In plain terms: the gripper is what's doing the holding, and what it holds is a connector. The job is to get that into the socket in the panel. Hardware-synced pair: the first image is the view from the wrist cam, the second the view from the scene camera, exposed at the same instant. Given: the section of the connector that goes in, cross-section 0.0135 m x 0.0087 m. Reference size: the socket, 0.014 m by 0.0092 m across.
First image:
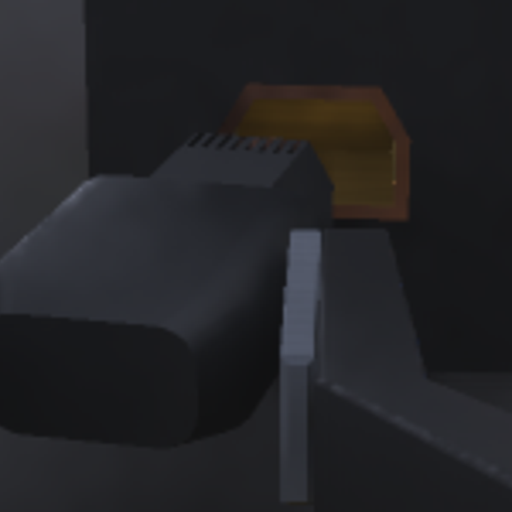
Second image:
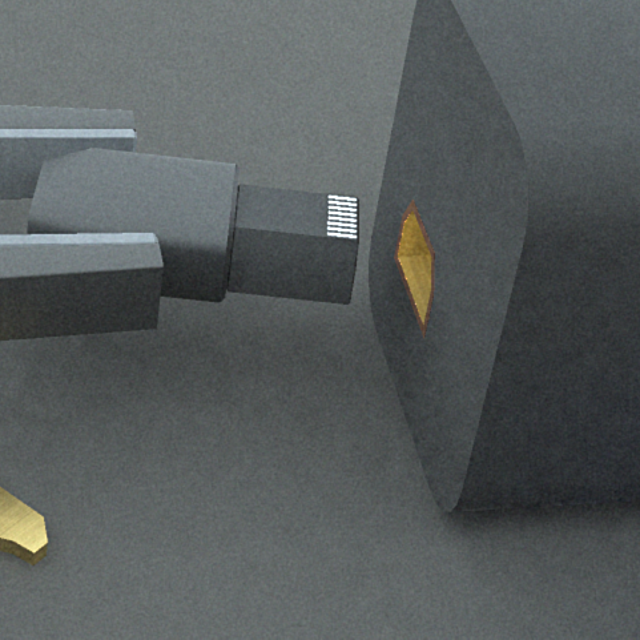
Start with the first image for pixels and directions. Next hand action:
Swing the connector's back end 12.4° right, pivoting on its tip. Move the connector 4.6 mm right and 1.4 mm closer to the camera. Then guide it straight in.
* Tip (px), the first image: [253, 187]
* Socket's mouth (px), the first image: [312, 152]
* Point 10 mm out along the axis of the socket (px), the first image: [310, 188]
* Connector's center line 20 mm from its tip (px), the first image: [182, 270]
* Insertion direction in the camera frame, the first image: [-0.02, -0.37, 0.93]
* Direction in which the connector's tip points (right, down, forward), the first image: [0.19, -0.37, 0.91]
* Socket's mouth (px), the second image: [416, 261]
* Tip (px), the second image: [354, 245]
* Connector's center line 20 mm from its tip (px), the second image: [200, 228]
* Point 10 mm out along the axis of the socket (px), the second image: [340, 263]
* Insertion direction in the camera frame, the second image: [0.97, 0.00, 0.26]
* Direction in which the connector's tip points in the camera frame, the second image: [0.99, 0.11, 0.07]
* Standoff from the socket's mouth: 7.0 mm
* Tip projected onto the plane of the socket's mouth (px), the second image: [406, 245]
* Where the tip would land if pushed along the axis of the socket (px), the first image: [257, 162]
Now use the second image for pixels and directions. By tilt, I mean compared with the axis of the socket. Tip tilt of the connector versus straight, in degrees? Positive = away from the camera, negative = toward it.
-10.1°
